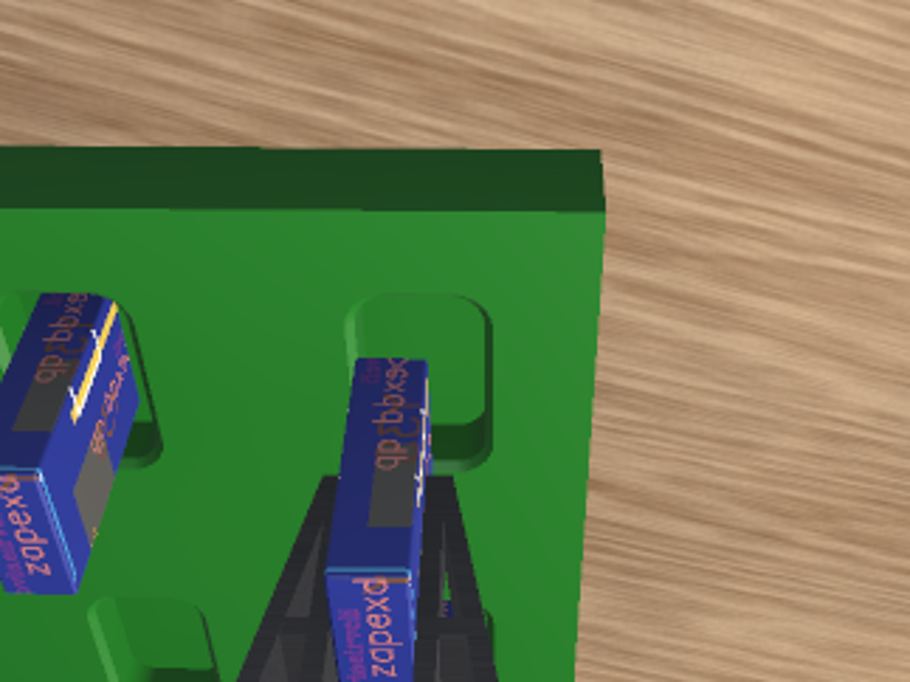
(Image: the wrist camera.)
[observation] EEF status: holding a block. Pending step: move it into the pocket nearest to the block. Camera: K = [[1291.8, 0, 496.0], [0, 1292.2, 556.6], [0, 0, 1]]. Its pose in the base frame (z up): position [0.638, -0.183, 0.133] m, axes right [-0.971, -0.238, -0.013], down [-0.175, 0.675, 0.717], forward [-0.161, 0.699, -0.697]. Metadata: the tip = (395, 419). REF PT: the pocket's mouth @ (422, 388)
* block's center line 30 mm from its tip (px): (375, 614)
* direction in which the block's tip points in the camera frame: [0.01, -0.71, 0.70]
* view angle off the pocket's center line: 39 deg
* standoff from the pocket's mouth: 5.2 mm
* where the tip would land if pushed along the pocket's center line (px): (398, 390)
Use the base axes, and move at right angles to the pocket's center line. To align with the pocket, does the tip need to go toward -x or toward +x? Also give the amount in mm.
-x, 2.6 mm
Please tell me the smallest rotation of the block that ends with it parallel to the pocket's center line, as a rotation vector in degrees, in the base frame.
[0, 0, 0]
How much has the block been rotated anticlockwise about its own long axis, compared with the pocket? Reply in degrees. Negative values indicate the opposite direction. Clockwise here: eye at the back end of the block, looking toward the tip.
0
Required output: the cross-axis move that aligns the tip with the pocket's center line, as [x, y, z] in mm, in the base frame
[-2.6, -1.0, 0.0]
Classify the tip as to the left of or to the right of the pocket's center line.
left
